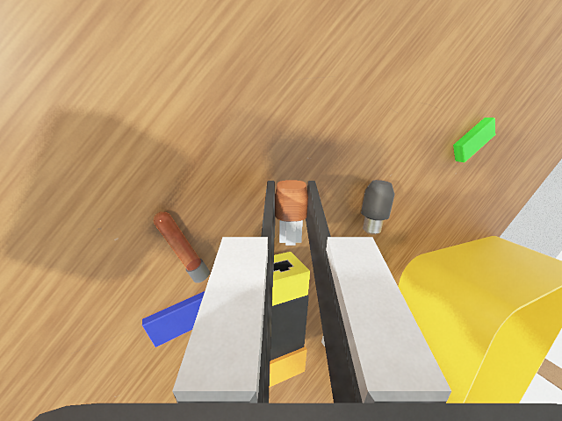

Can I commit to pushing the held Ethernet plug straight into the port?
Not yet. Tilt the held Ethernet plug's rear end 9.0° farther from the camera, pivoting on its tip. Twist it 25.8° counterclockwise, as seen from its rear end. Shift the held Ethernet plug 4.6 mm left and 6.7 mm farther from the camera. Then guide it straight in.
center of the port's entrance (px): (281, 265)
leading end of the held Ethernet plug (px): (290, 239)
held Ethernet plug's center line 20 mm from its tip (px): (291, 207)
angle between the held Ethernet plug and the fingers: 90.0°
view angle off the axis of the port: 56.8°
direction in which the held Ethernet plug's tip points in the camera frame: [0.00, 0.86, 0.50]
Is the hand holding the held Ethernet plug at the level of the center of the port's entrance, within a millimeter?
no
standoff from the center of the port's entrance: 21.4 mm
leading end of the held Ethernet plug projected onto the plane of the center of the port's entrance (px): (288, 272)
